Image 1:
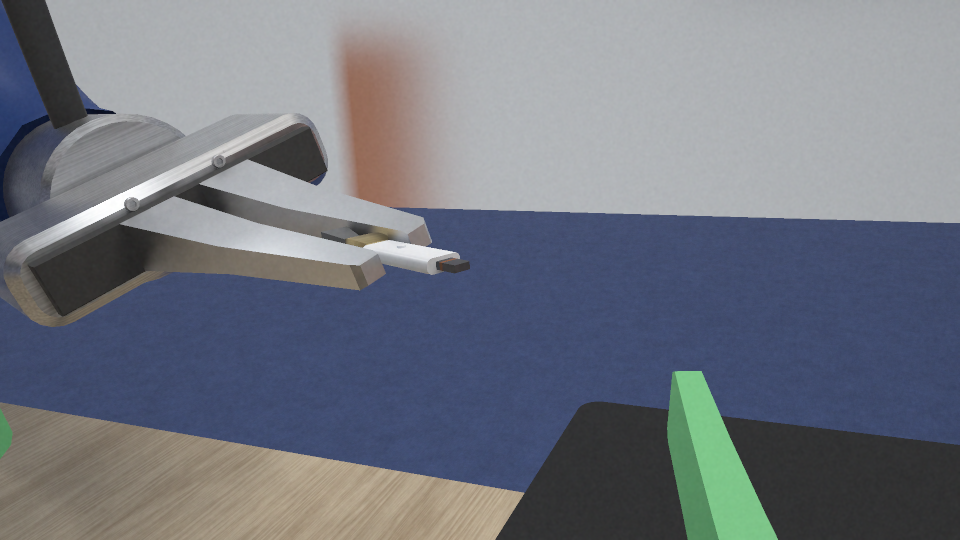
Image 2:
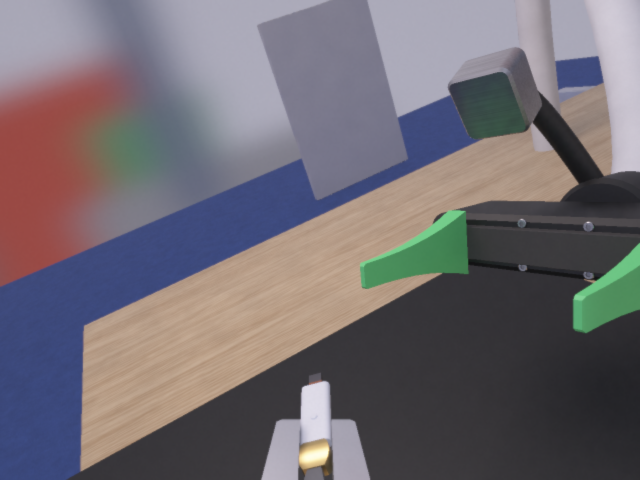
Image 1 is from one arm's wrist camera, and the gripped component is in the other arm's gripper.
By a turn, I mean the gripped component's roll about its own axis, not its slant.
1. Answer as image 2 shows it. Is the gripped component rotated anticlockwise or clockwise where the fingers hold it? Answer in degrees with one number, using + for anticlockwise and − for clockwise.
18
